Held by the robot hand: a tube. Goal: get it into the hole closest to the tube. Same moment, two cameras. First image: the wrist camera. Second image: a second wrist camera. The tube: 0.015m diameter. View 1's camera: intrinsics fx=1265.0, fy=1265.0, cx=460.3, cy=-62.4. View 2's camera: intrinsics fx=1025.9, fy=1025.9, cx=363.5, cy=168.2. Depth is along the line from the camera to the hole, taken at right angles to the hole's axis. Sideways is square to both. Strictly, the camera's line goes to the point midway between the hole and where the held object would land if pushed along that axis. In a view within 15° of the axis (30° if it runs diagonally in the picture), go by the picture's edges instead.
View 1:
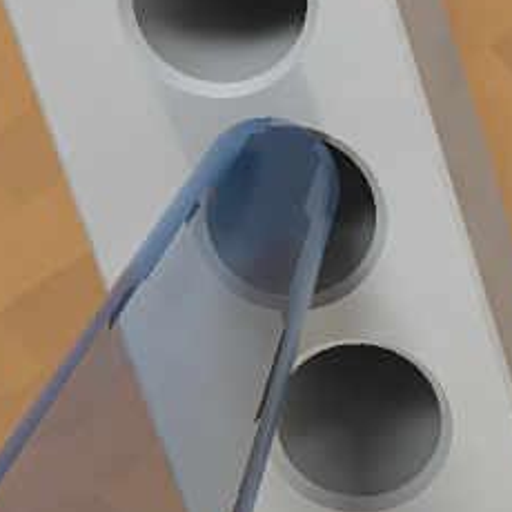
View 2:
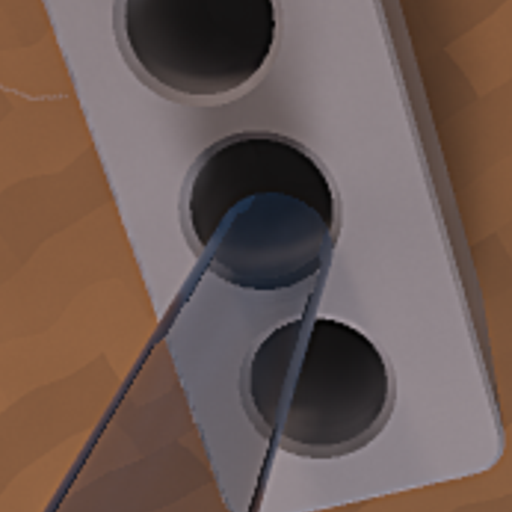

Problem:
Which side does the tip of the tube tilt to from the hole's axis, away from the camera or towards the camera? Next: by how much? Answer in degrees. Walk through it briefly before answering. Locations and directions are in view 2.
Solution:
If it were straight, the tube would be seen about 20° from end-on
It's seen about 24° from end-on
Its rear end leans 24 - 20 = 4° away from the camera, so its tip points towards the camera
Answer: towards, 4 degrees

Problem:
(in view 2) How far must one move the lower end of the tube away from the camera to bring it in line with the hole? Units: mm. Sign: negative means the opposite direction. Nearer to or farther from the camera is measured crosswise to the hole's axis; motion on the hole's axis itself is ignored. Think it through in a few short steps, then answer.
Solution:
View 2: tip at (275, 245), hole at (260, 212)
View 1: tip at (269, 183), hole at (289, 219)
Let g be the gap along the axis, d the offset away from view 2's camera, and s the offset to the right in view 2
s ≈ 3.6 mm
In view 2 it looks 2.9 mm out along the axis: 0.32 g + 0.95 d - 0.04 s = 2.9
In view 1 it looks -2.7 mm out along the axis: 0.4 g - 0.91 d - 0.07 s = -2.7
Solving: g = 0.7 mm, d = 3.0 mm
Answer: -3.0
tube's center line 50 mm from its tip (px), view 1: (165, 406)
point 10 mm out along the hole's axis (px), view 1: (274, 258)
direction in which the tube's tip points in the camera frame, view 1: [-0.01, -0.10, 0.99]
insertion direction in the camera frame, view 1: [0.02, -0.17, 0.99]
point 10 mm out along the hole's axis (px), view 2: (246, 236)
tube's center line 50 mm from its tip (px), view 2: (172, 477)
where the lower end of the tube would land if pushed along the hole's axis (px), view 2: (275, 244)
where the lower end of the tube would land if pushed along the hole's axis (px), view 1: (270, 181)

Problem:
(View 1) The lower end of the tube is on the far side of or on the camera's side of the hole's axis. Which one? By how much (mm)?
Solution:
camera's side, 3.1 mm

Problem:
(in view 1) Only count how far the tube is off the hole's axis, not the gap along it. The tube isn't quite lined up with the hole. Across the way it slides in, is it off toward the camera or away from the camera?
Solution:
toward

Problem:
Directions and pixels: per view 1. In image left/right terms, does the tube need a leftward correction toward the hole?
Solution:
No
